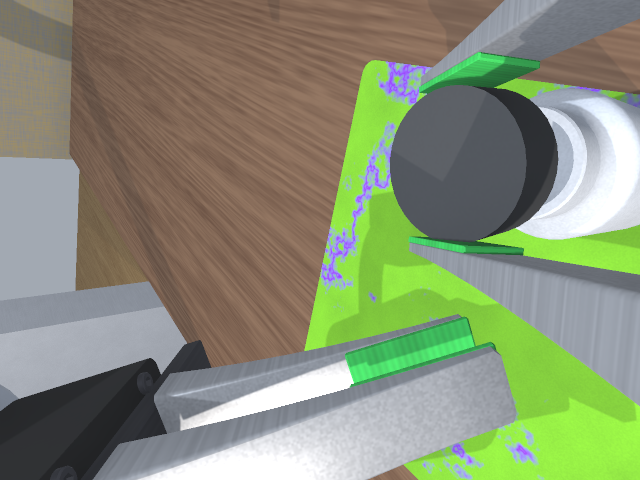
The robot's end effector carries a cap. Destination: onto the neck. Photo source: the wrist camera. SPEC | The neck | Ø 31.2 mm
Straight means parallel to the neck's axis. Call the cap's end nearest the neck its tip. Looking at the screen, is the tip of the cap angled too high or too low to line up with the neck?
Too high
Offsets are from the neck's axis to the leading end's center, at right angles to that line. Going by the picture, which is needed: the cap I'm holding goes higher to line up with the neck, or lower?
higher
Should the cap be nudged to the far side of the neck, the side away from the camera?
No
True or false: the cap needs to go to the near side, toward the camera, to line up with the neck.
True
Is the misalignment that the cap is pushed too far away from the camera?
Yes
